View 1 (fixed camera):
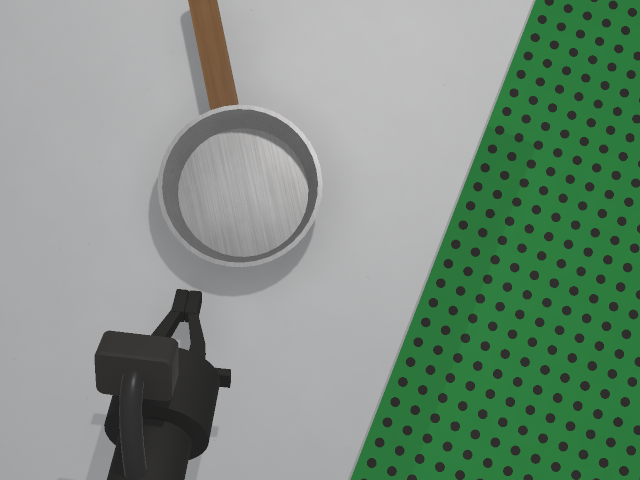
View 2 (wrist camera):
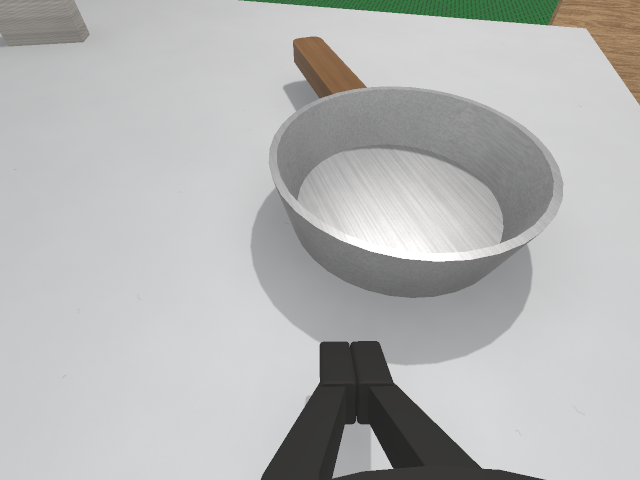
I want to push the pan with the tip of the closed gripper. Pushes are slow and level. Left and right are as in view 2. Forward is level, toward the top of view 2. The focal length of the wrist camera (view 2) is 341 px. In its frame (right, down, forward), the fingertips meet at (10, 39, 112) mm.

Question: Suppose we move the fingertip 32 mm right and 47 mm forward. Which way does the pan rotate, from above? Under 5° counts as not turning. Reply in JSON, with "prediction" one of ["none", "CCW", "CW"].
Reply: {"prediction": "CCW"}

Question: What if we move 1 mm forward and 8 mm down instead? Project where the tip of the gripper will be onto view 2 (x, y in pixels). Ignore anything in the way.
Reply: (347, 366)
